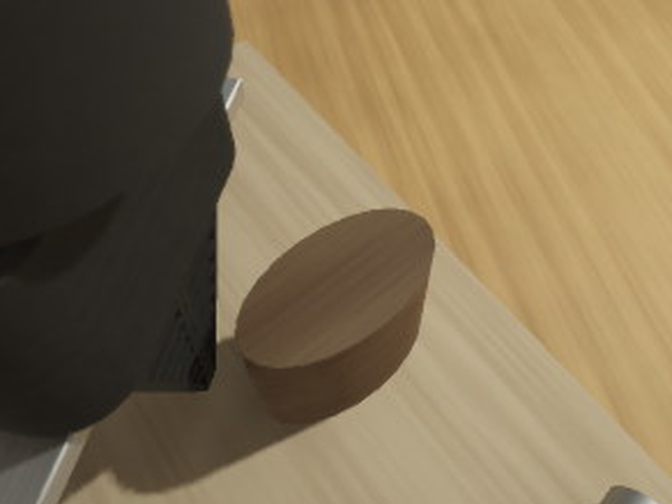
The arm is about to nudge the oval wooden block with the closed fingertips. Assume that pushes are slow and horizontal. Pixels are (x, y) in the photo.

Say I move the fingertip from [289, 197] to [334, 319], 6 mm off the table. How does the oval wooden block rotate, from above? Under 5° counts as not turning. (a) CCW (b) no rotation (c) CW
b

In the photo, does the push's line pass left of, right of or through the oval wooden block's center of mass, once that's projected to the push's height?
Through it

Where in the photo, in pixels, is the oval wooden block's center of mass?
[341, 320]

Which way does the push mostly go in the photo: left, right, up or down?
down
